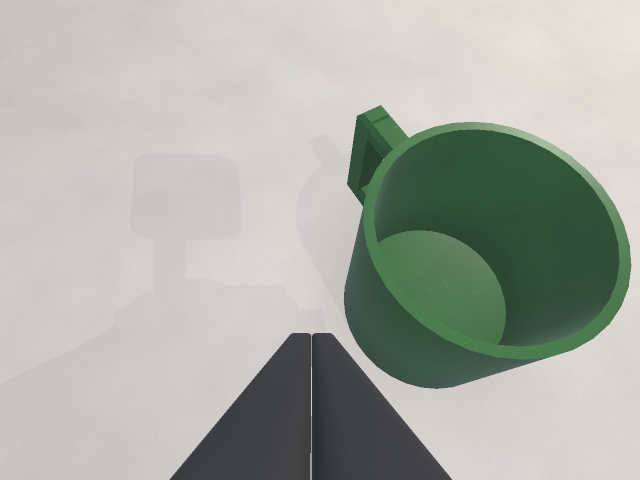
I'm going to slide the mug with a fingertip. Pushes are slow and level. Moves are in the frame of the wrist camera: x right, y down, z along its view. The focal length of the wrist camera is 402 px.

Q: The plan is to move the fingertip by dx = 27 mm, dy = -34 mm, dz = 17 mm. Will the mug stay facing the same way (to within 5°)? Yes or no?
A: No

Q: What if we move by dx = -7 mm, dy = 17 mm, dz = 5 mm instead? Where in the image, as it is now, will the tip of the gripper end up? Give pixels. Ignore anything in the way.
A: [290, 388]

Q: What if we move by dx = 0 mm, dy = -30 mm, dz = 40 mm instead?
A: [313, 246]

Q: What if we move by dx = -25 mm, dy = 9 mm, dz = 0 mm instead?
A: [234, 371]
